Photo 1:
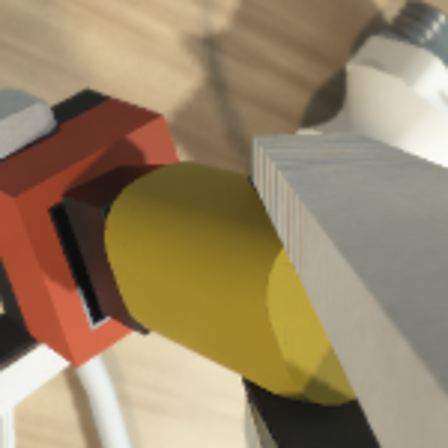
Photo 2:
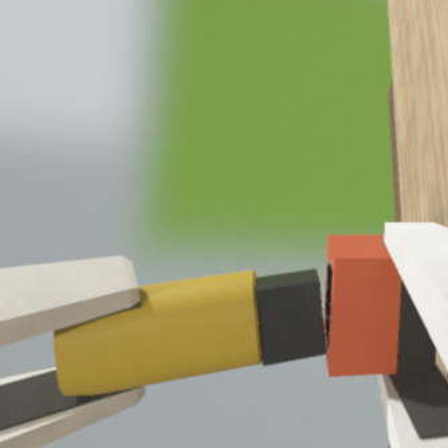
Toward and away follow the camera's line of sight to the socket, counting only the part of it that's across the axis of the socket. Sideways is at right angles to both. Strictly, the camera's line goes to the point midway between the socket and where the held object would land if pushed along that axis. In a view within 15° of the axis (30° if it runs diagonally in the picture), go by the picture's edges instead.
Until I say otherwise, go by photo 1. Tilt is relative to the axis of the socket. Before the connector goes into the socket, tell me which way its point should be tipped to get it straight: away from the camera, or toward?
Toward
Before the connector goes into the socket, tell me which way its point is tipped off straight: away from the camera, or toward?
Away
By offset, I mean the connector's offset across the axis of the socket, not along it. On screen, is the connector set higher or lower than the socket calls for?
higher
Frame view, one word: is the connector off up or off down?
up
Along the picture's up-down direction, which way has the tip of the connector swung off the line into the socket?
Downward
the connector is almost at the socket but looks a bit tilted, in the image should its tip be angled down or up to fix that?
its tip should be angled up.
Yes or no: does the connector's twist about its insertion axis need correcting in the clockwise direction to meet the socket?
No
